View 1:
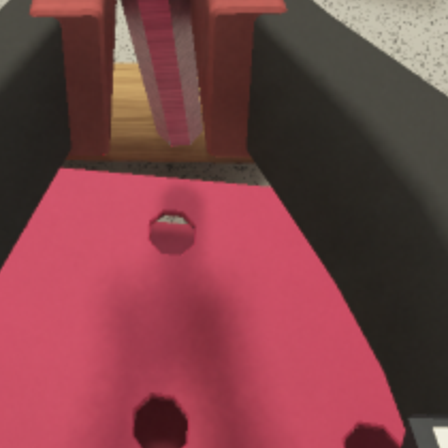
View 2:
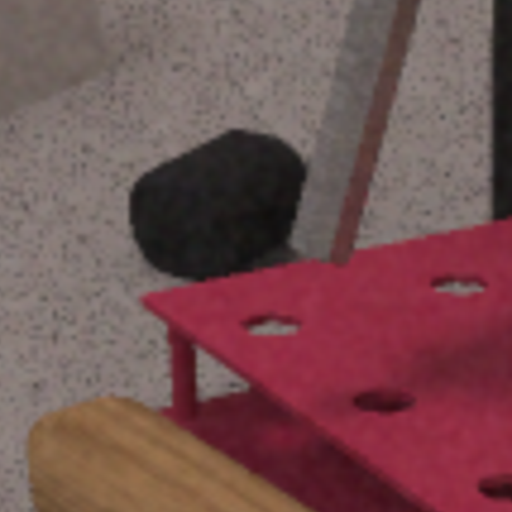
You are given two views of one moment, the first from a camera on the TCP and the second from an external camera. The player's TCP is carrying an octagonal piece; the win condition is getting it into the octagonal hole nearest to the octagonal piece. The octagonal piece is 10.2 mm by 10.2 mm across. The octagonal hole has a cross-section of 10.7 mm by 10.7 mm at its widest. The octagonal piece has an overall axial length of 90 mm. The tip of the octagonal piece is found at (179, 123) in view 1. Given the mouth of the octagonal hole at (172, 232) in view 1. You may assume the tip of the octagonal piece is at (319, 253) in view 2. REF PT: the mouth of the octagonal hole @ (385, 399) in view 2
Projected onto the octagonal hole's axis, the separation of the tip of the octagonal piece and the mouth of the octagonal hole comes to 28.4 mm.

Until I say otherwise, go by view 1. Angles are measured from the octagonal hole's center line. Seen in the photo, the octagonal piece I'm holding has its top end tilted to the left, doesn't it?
Yes
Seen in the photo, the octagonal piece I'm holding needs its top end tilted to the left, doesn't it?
No
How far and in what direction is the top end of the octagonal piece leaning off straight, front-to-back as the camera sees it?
17.5° toward the camera
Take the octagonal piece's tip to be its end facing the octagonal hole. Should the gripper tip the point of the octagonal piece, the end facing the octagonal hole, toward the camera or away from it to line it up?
Toward the camera
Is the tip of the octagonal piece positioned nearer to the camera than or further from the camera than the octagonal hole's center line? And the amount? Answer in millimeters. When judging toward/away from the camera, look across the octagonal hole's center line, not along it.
Further, 11.8 mm
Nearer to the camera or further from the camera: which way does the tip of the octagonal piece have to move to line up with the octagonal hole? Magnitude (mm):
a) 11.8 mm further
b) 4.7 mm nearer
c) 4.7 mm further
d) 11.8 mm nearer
d
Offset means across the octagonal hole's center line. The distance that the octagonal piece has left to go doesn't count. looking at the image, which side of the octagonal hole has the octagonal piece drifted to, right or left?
right
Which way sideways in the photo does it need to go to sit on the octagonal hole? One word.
left
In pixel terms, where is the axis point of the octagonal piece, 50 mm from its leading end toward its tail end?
(163, 34)
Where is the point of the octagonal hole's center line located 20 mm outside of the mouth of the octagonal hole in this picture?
(173, 189)
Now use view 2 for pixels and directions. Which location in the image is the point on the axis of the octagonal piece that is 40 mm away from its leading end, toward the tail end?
(383, 14)
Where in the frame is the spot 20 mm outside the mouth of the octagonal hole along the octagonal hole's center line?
(382, 290)
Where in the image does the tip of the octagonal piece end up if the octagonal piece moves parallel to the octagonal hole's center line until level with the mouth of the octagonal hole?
(324, 412)
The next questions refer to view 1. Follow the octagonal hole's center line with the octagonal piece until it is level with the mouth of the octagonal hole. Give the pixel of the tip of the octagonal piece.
(177, 188)
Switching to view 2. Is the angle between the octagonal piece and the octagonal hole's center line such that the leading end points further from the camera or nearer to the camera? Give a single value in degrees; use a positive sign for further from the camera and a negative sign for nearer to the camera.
-6.0
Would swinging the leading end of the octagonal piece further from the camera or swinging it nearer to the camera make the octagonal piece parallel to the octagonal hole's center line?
Further
